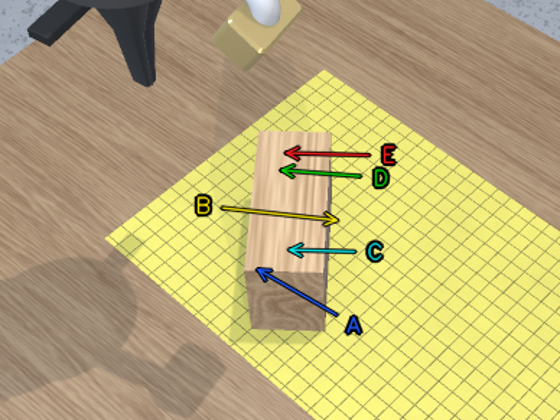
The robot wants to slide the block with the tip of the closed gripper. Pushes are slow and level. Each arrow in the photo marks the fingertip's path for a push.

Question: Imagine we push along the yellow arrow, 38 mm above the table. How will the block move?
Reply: It slides, and turns clockwise by about 50° (seen from above).

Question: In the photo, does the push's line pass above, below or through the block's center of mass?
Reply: Above it

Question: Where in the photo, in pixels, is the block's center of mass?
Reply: (291, 230)

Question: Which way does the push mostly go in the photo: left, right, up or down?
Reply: right

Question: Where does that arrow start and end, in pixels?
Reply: From (222, 207) to (336, 220)
